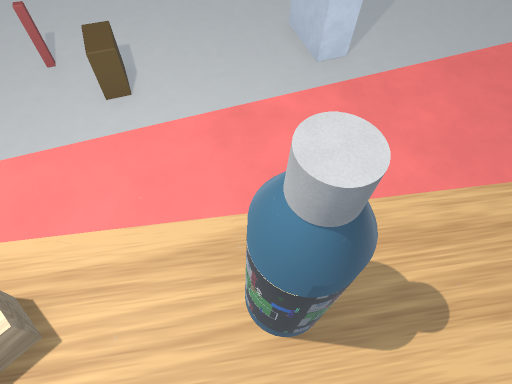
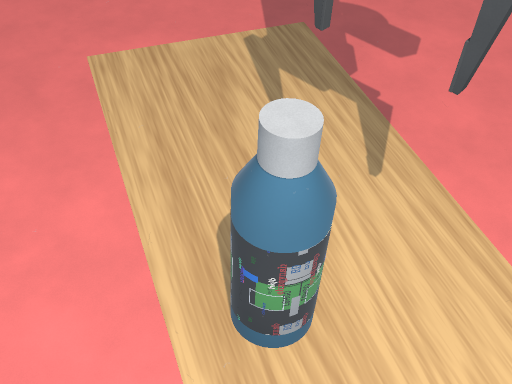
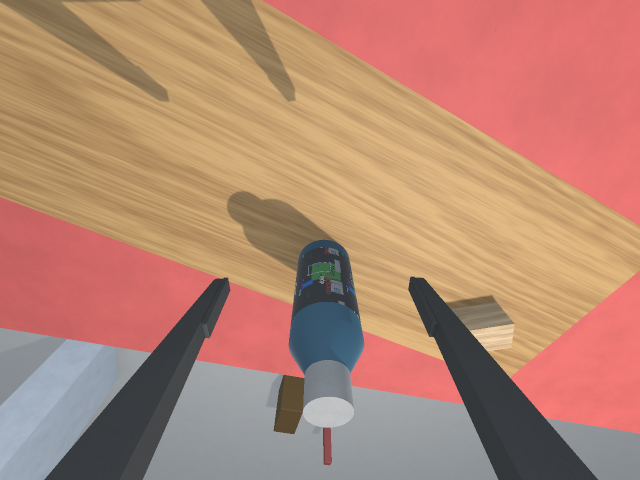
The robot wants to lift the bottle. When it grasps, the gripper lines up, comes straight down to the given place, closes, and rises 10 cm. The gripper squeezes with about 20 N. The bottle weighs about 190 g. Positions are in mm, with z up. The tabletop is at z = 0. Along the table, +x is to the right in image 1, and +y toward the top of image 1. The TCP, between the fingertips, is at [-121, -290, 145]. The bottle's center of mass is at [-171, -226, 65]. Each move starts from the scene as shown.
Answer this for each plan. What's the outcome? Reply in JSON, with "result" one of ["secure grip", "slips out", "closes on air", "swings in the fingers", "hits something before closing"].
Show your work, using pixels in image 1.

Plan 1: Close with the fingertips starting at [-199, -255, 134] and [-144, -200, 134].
Open fingertips: [240, 265] and [392, 126]
Their height above the table: 134 mm
Way in: clear.
The fingers overlap it by 18 mm from their tips.
Width at the pads: 27 mm
Once gripped, the pads press on it head-on.
Weight: about 190 g
Center of mass: [297, 259], 1 mm horizontally from the middle of where it's gripped
The pads can hold that.
Answer: {"result": "secure grip"}

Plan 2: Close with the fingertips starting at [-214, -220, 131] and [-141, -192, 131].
Open fingertips: [199, 170] and [391, 116]
Their height above the table: 131 mm
Way in: clear.
Between the pads: nothing. They close 3 mm to the side of it.
Answer: {"result": "closes on air"}

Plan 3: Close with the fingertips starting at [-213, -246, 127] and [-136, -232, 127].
Open fingertips: [196, 245] and [426, 210]
Their height above the table: 127 mm
Way in: clear.
The fingers overlap it by 25 mm from their tips.
They meet a corner or a slope.
That's too steep for friction to hold.
Answer: {"result": "slips out"}
